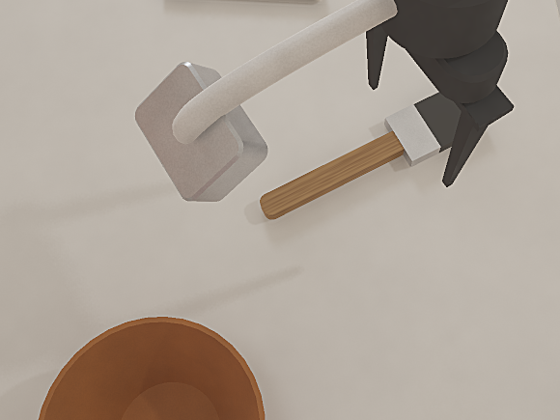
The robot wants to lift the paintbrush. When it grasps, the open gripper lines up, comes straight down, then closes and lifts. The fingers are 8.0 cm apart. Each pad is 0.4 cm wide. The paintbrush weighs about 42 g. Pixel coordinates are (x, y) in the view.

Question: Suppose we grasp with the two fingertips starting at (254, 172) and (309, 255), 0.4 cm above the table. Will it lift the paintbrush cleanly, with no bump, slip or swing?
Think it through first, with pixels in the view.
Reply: Way in: clear.
The fingers overlap it by 0.8 cm from their tips.
Width at the pads: 1.7 cm
Once gripped, the pads press on it head-on.
Weight: about 42 g
Center of mass: (391, 145), 10.3 cm horizontally from the middle of where it's gripped
The pads can hold that.
Answer: Yes.
